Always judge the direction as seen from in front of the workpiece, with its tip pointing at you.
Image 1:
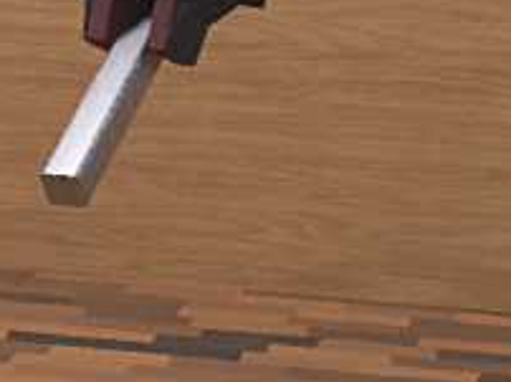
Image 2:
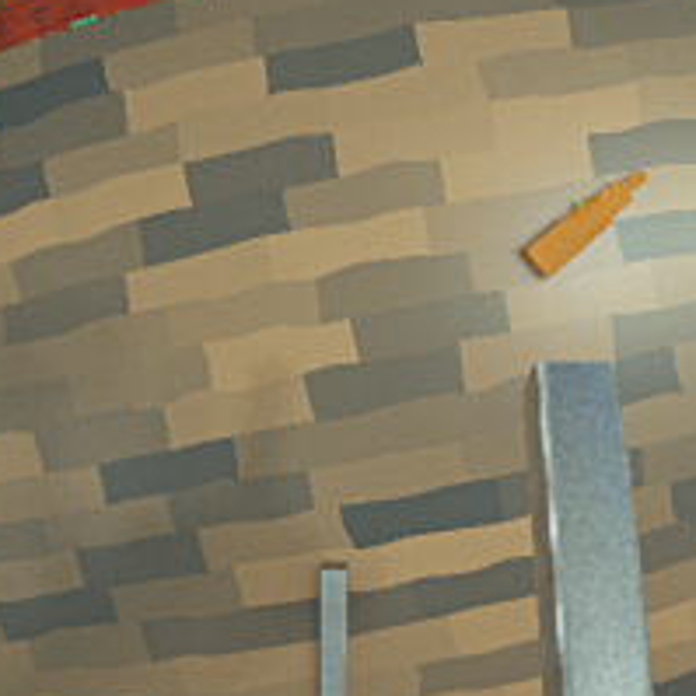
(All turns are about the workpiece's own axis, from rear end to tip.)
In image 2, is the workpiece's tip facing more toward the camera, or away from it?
Away
